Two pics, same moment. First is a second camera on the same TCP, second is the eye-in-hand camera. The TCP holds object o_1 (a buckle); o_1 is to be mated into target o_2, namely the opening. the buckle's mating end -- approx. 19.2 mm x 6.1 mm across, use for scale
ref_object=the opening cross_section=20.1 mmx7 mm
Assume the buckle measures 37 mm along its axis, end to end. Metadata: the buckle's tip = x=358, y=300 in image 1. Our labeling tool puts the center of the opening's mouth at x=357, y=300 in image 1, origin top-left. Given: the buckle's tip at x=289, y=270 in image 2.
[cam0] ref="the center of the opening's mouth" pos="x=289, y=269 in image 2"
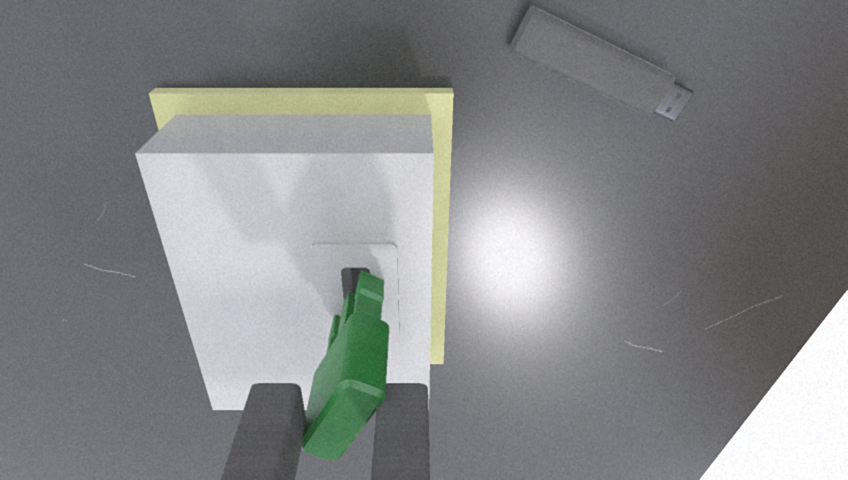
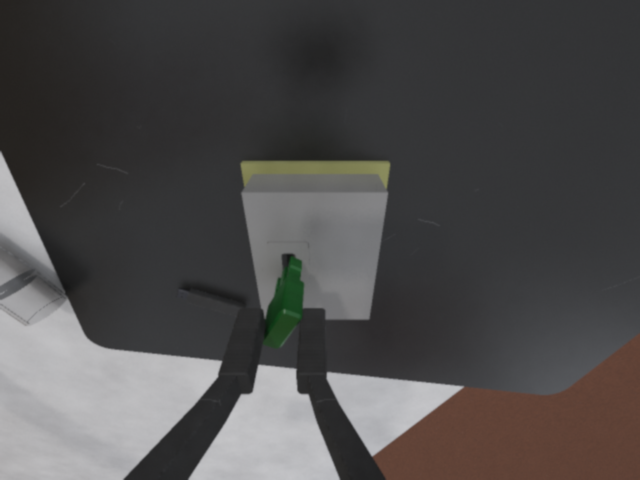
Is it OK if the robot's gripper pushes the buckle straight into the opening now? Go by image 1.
No. Twist the buckle 28.6 degrees anticlockwise, as seen from its rear end. Then slide it straight in.
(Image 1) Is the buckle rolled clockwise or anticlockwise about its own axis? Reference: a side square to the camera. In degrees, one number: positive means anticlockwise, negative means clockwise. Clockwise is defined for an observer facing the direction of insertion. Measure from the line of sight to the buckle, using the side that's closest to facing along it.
-19.0
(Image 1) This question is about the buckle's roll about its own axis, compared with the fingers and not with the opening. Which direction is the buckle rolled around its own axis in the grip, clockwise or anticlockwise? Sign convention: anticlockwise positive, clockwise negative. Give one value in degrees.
-28.6
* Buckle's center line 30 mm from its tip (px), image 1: x=344, y=395
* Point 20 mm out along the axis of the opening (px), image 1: x=349, y=359
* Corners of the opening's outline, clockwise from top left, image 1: x=340, y=267, x=370, y=267, x=373, y=331, x=346, y=331
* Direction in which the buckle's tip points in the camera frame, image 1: [0.00, -0.55, 0.84]
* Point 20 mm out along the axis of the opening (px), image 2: x=285, y=298
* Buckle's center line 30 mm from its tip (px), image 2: x=282, y=317
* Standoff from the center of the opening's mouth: 0 mm
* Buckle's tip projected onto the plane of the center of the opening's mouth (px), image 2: x=289, y=270
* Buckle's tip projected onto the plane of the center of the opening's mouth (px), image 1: x=358, y=299
